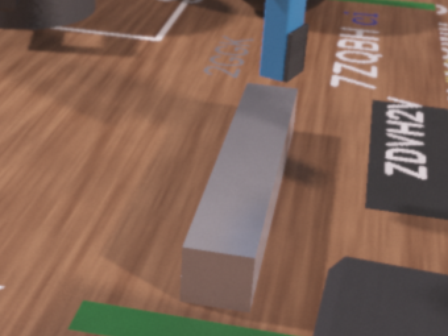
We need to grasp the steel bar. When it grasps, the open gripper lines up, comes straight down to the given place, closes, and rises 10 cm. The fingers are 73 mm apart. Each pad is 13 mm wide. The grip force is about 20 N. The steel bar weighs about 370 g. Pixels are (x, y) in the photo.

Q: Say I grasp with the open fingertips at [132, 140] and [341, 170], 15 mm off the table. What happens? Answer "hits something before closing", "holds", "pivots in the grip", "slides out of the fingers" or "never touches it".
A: holds
